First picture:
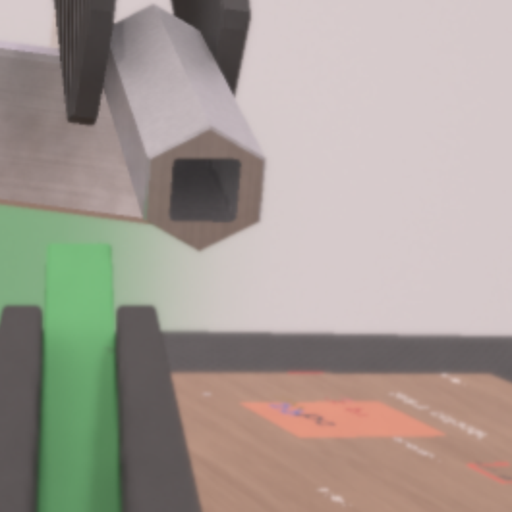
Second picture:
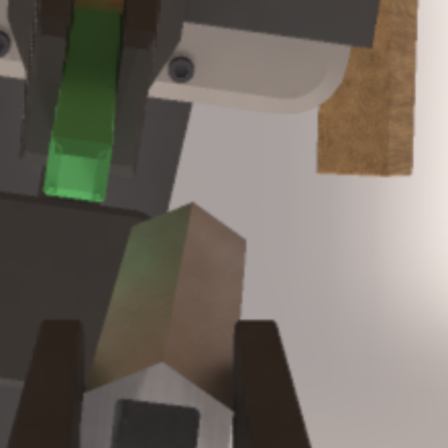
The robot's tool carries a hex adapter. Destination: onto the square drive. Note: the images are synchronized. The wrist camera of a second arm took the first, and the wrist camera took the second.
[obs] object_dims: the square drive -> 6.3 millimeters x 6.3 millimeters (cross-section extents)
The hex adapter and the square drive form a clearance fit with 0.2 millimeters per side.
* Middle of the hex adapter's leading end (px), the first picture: (204, 190)
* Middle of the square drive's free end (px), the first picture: (79, 266)
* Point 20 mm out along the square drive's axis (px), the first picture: (79, 179)
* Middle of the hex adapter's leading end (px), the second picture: (186, 263)
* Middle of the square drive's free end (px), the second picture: (77, 173)
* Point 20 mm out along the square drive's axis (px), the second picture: (67, 248)
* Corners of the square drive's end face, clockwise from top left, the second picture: (55, 146), (106, 153), (99, 200), (48, 193)
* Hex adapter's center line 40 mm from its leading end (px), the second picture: (157, 421)
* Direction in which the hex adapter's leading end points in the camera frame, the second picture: [0.08, -0.21, 0.97]
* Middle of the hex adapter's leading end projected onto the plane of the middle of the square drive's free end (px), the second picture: (185, 255)
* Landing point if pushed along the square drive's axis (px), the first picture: (206, 199)
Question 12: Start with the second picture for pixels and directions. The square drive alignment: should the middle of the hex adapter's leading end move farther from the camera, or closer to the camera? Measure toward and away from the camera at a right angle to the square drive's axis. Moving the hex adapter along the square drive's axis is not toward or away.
Closer
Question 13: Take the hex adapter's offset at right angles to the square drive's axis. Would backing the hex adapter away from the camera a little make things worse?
Yes
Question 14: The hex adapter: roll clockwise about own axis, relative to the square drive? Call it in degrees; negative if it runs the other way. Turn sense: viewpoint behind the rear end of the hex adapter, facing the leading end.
-2.9
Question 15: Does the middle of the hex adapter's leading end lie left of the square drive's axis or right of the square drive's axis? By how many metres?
Right, 0.011 m
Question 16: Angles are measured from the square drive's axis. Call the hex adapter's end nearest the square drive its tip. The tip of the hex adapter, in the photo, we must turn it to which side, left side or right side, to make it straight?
left
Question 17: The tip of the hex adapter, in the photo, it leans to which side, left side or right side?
right
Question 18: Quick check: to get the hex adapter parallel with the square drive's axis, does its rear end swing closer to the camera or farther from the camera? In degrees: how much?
Farther, 4.1 degrees
